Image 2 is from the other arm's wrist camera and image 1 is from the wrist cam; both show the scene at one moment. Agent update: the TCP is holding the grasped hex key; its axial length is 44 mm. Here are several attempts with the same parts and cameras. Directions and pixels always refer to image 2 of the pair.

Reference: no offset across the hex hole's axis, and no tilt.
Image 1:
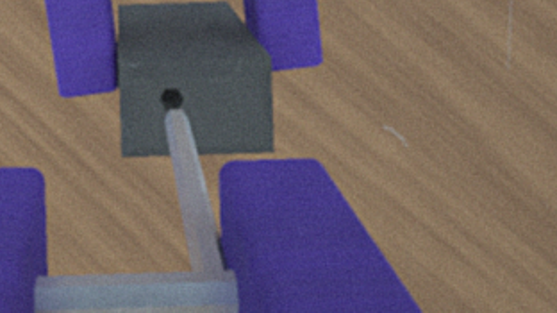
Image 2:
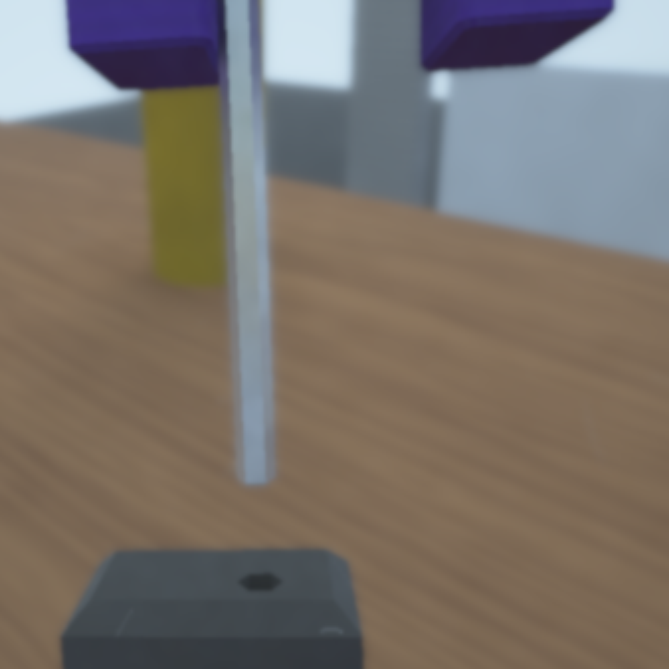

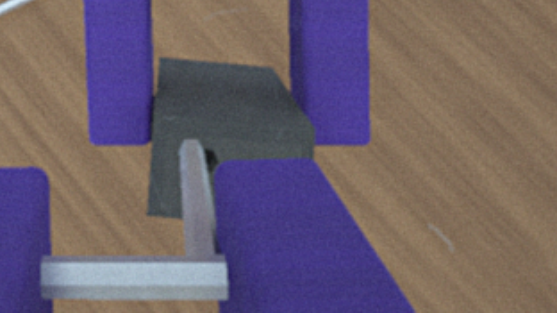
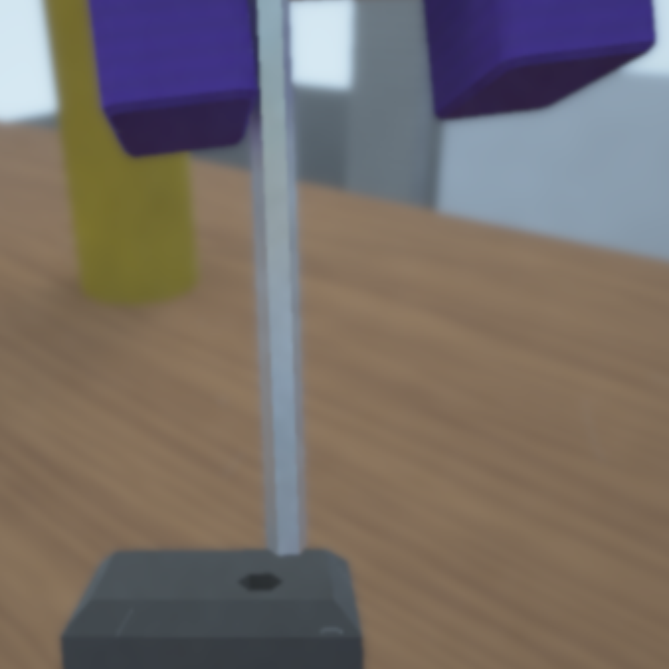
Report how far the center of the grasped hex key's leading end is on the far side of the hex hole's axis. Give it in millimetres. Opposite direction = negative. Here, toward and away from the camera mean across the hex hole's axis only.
-2.5

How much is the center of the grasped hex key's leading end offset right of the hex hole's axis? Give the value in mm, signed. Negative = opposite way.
2.2

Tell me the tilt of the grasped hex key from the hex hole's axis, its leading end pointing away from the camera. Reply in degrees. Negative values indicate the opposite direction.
3

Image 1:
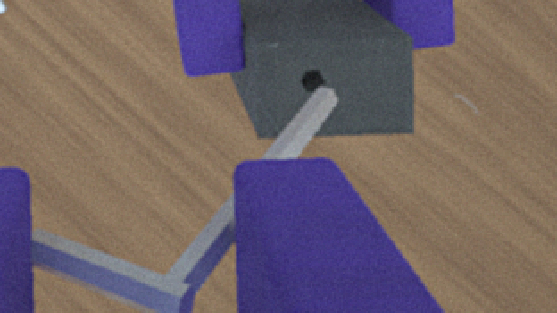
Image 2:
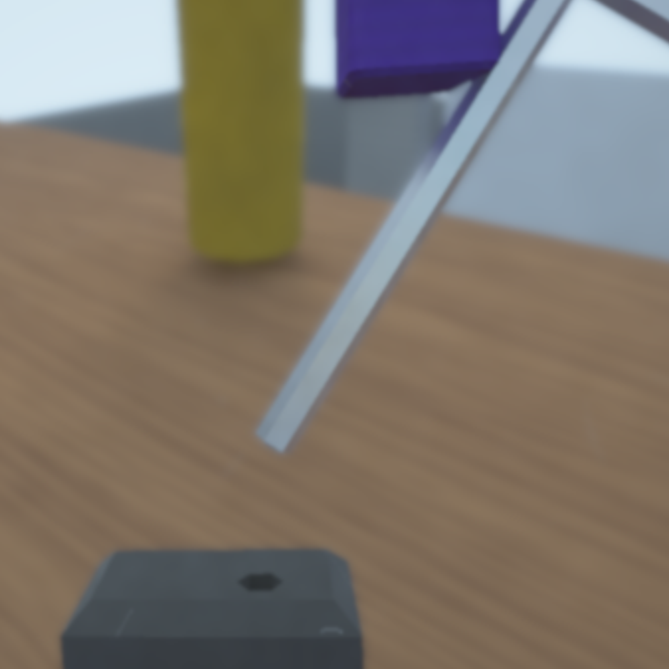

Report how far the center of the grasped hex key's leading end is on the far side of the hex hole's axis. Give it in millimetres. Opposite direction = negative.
-2.2

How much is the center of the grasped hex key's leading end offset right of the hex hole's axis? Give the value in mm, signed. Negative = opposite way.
1.3

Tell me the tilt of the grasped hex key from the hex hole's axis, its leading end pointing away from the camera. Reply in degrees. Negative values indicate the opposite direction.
-5
